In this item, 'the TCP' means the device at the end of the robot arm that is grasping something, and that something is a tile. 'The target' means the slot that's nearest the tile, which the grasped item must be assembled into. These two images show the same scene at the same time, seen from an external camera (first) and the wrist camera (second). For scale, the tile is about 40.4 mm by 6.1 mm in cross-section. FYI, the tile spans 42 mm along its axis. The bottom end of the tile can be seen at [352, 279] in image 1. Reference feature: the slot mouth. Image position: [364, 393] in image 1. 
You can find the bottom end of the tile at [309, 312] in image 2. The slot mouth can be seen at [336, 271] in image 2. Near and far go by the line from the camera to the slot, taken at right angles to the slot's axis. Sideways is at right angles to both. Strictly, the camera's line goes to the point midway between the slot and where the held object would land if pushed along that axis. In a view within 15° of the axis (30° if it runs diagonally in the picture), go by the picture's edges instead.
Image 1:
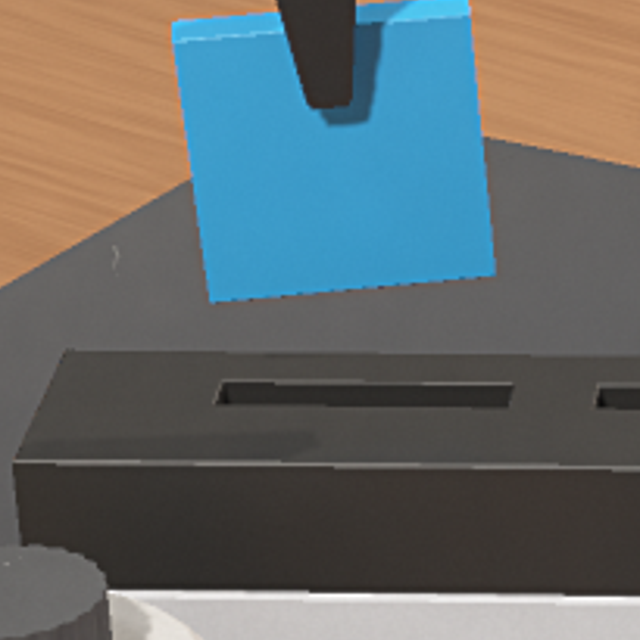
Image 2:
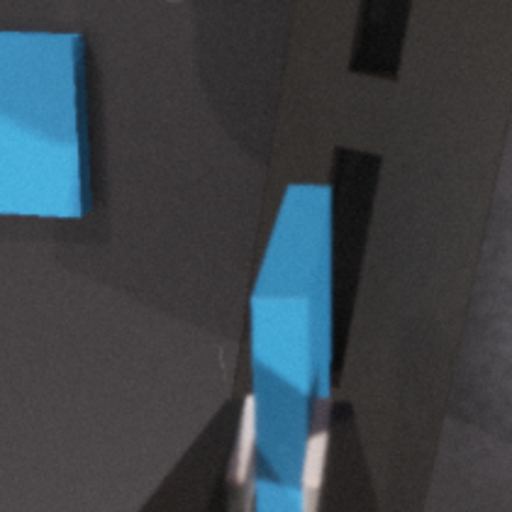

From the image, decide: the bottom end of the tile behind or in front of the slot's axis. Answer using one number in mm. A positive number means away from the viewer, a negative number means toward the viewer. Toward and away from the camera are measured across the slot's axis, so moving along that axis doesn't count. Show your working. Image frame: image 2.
Image 2: leading end at [309, 312], slot at [336, 271]
Image 1: leading end at [352, 279], slot at [364, 393]
Let g be the gap along the axis, d the offset away from image 2's camera, and s the offset to the right in image 2
s ≈ -0.8 mm
In image 2 it looks 7.3 mm out along the axis: 0.36 g + 0.93 d + 0.01 s = 7.3
In image 1 it looks 16.4 mm out along the axis: 0.91 g + 0.18 d - 0.38 s = 16.4
Solving: g = 17.5 mm, d = 1.1 mm
Final answer: 1.1
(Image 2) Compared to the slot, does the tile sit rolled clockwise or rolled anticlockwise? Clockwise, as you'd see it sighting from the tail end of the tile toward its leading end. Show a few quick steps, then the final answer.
Across its leading end, its midline runs from [289, 312] to [330, 313]
Matched to the slot, that would run from [289, 309] to [329, 316]
So it's rolled about 9° anticlockwise
Final answer: anticlockwise
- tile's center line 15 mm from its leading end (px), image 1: [341, 187]
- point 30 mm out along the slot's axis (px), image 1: [351, 201]
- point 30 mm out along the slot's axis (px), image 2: [300, 341]
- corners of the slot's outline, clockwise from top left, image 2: [334, 146], [381, 156], [337, 389], [293, 379]
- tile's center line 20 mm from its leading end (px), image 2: [298, 374]
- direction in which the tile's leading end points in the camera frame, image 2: [0.02, -0.30, 0.95]
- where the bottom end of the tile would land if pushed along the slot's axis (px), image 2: [329, 274]
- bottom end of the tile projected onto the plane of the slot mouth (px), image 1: [360, 390]
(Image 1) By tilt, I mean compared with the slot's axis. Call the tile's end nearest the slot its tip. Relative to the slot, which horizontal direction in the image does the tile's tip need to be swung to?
Left
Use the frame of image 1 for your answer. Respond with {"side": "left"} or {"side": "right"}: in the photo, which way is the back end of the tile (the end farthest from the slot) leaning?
{"side": "left"}
